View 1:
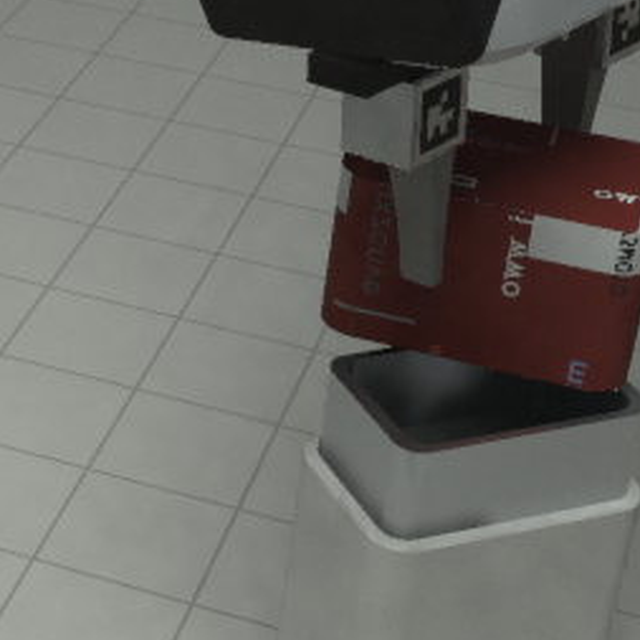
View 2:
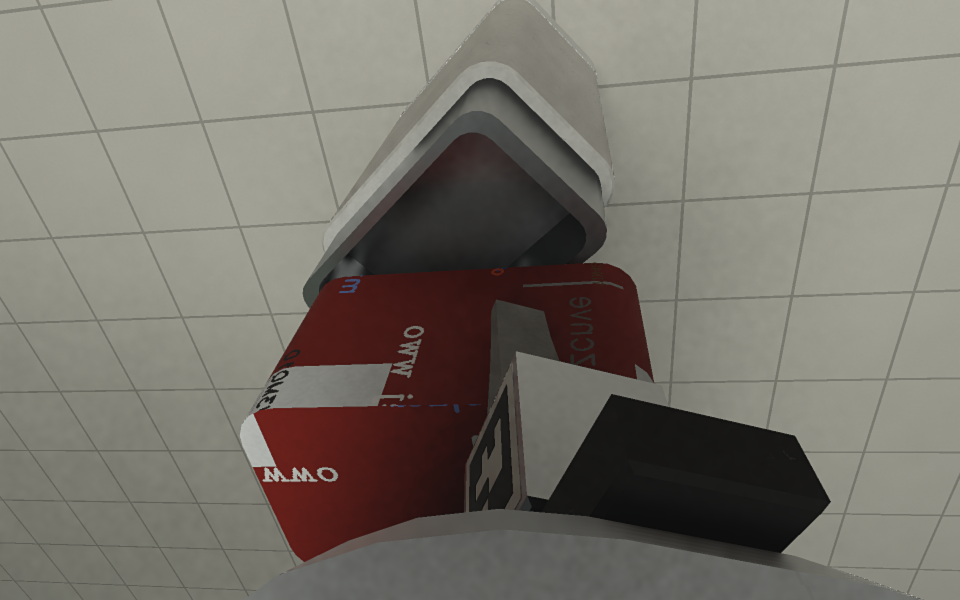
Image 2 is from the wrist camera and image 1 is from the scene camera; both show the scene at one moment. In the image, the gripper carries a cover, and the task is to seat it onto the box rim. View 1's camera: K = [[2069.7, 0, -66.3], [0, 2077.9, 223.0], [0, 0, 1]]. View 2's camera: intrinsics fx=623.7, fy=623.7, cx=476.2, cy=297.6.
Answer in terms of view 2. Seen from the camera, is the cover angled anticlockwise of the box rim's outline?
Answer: No
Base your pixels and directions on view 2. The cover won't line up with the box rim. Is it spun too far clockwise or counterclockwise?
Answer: It's spun 40° too far clockwise.
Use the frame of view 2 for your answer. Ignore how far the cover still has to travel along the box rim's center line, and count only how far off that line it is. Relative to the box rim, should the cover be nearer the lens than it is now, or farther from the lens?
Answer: Nearer
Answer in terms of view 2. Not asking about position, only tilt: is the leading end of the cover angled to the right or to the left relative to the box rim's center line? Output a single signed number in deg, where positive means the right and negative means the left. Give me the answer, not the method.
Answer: 0
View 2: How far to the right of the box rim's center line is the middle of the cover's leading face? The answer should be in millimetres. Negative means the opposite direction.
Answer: 10.2
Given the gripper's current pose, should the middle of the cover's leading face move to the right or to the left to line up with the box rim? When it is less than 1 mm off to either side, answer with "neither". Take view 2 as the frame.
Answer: left
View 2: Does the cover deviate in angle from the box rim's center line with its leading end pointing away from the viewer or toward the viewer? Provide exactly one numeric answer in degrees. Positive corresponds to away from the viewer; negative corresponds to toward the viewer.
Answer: 0
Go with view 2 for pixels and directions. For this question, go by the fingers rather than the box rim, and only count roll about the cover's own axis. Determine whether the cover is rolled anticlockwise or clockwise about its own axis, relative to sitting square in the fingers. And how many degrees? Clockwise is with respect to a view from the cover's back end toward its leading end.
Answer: anticlockwise, 24°
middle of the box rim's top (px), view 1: [487, 384]
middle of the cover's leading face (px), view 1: [480, 314]
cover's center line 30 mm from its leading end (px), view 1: [504, 183]
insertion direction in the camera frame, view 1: [-0.03, 0.87, 0.50]
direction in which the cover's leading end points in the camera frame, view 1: [-0.03, 0.87, 0.50]
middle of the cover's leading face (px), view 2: [479, 354]
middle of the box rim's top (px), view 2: [445, 267]
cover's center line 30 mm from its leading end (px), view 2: [459, 475]
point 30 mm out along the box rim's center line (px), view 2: [414, 371]
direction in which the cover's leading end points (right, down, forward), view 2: [0.11, -0.55, 0.83]
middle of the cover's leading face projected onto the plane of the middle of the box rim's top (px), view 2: [482, 339]
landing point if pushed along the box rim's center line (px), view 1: [476, 335]
